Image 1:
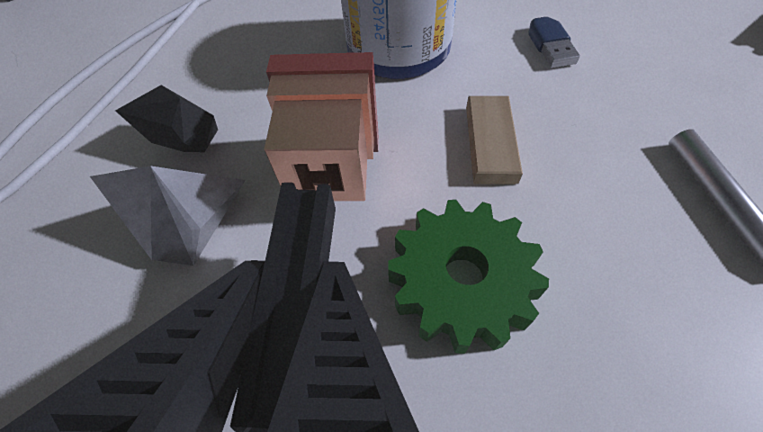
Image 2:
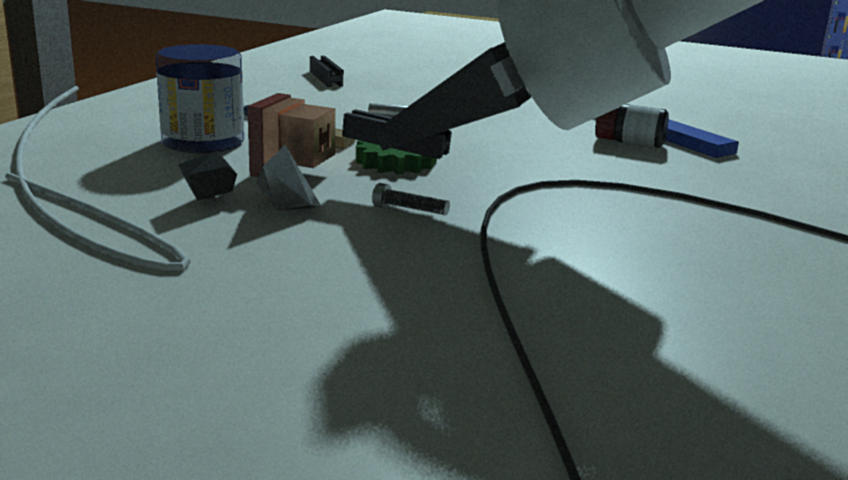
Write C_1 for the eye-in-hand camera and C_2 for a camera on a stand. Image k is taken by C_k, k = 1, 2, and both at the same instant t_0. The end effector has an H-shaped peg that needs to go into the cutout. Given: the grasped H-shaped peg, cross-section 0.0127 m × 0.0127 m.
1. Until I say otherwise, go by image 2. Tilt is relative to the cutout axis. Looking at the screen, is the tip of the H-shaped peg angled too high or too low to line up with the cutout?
Too high

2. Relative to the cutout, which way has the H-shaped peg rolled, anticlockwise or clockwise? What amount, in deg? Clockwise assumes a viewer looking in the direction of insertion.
2° clockwise

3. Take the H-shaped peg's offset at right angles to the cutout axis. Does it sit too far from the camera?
No.

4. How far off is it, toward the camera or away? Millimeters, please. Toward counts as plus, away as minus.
+2.4 mm

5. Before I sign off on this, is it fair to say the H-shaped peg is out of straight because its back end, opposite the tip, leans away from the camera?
No
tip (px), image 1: [310, 193]
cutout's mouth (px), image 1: [319, 178]
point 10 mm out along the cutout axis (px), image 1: [315, 205]
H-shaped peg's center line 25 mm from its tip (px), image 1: [295, 282]
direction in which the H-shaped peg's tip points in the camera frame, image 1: [0.07, -0.89, 0.46]
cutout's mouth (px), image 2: [325, 138]
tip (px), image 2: [347, 122]
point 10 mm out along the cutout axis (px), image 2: [341, 140]
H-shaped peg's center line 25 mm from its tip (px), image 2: [389, 132]
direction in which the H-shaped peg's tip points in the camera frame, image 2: [-0.91, -0.25, 0.33]
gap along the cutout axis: 12.9 mm
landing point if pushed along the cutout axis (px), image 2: [325, 119]
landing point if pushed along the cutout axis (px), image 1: [315, 156]

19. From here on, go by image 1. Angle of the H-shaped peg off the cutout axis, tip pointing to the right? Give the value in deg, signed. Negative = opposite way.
+2
